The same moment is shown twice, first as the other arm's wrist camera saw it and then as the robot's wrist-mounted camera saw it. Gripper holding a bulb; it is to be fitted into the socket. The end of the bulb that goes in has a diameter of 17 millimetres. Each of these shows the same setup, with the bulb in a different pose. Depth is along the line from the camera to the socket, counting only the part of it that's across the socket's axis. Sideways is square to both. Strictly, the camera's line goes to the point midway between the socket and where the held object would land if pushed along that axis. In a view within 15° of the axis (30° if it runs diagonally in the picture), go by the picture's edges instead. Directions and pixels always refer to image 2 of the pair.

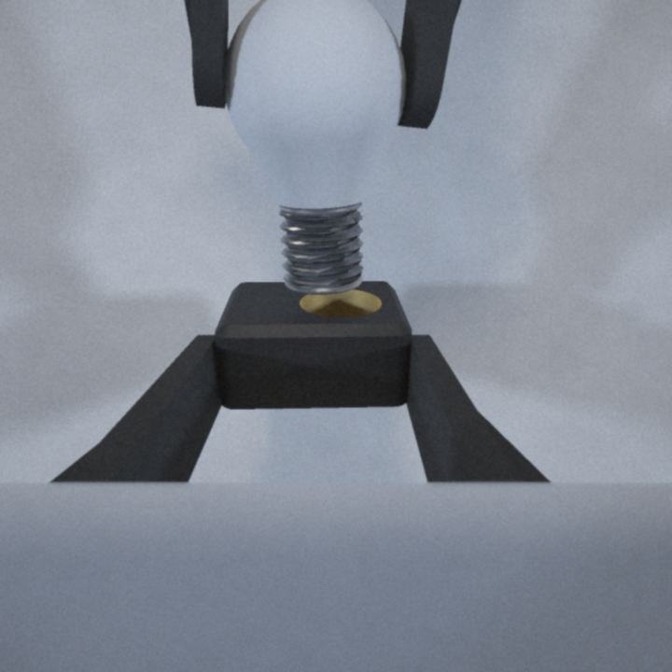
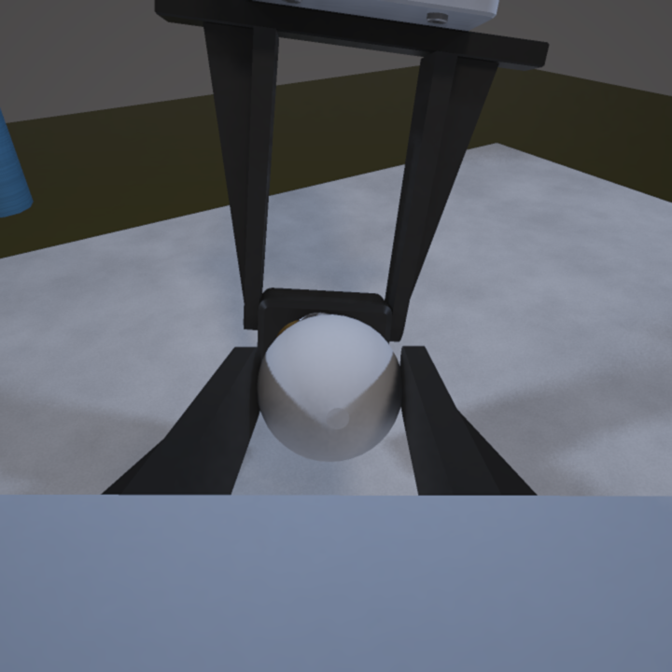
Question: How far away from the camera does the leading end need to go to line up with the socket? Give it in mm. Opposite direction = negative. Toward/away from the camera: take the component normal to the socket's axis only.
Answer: 4.6

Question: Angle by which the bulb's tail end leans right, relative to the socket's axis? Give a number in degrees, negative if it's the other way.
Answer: 2

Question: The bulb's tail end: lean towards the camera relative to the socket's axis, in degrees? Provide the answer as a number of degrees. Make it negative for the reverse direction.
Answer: 0

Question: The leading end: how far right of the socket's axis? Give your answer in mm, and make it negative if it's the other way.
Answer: 4.5

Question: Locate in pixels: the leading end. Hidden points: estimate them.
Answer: (318, 339)

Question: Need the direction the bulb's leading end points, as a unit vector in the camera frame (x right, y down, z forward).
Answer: [-0.10, -0.29, 0.95]

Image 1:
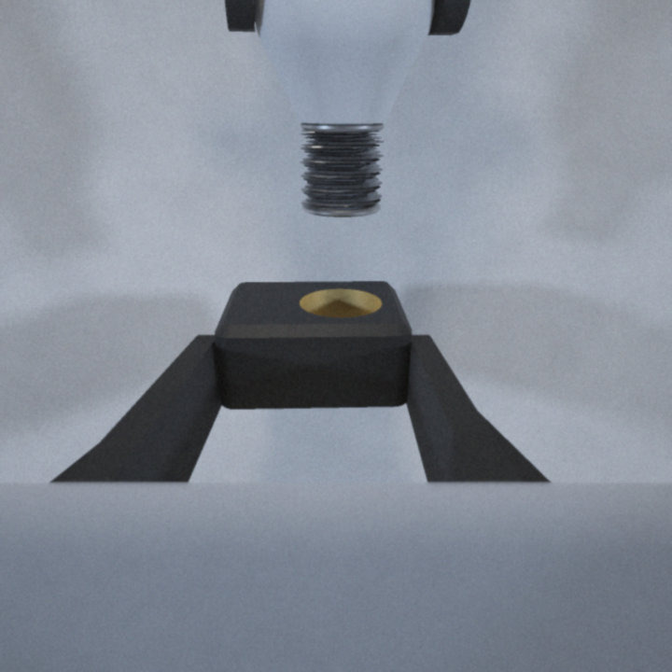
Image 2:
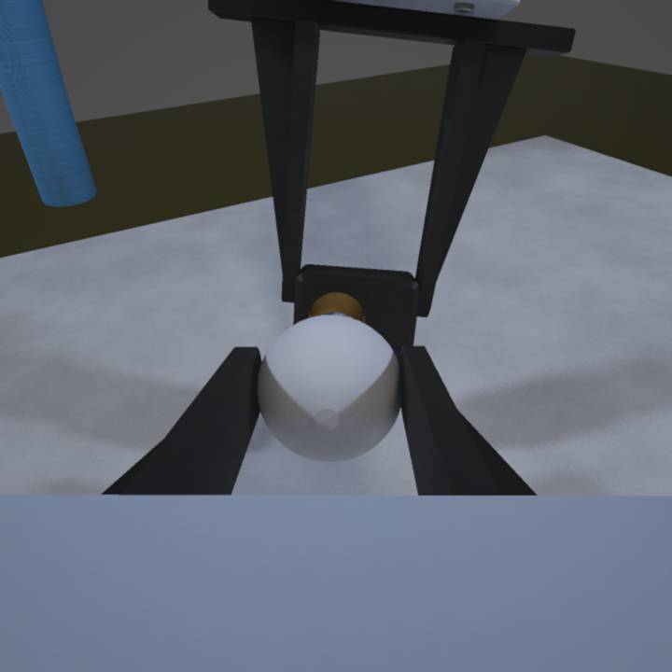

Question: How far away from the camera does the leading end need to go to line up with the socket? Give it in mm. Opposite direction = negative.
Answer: 0.0

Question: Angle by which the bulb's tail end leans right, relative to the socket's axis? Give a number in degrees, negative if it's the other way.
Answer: 0

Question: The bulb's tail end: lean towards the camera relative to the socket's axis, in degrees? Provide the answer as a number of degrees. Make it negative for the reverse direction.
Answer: 0

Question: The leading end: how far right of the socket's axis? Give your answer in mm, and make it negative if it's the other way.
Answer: 0.0

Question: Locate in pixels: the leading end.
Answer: (334, 338)

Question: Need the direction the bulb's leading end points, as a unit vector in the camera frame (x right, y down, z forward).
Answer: [0.03, -0.29, 0.96]

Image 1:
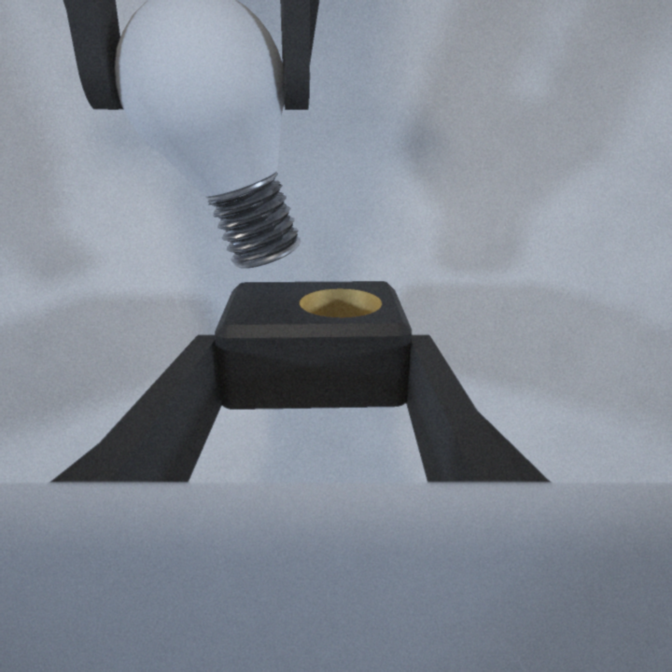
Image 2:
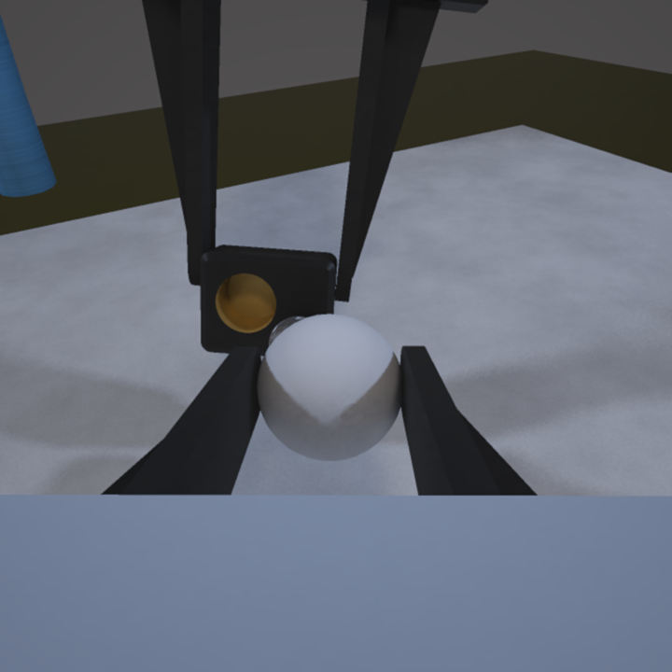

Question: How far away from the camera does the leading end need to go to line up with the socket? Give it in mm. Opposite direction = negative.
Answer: -0.8

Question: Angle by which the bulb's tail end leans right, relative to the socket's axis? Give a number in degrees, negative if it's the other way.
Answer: 14

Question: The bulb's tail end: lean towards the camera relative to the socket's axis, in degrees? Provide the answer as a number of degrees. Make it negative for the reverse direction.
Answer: 10

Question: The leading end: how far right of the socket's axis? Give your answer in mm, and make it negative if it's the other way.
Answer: 18.5

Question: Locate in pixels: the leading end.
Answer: (296, 343)

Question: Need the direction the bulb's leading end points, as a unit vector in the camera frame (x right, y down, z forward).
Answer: [-0.27, -0.25, 0.93]

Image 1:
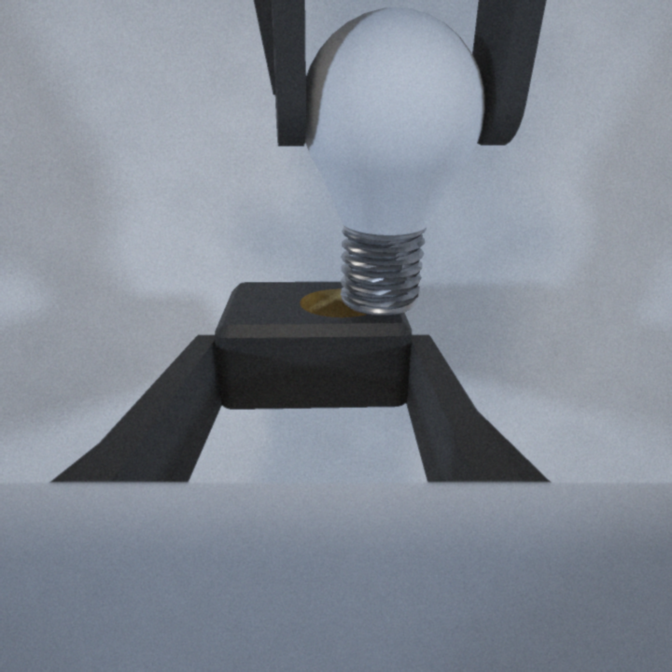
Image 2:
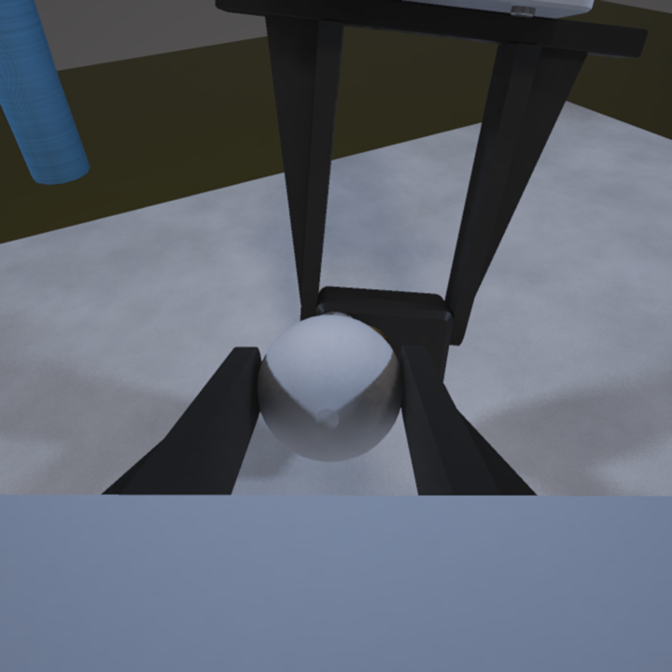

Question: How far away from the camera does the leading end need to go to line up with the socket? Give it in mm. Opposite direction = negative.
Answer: 5.7

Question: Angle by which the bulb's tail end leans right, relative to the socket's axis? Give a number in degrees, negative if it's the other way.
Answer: 0

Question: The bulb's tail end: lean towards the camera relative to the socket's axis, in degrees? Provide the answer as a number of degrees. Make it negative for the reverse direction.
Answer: 5

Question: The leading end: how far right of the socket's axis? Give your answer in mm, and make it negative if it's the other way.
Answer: -7.7

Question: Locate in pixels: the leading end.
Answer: (334, 338)

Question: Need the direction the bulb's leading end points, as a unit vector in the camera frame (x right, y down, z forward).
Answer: [0.03, -0.29, 0.96]
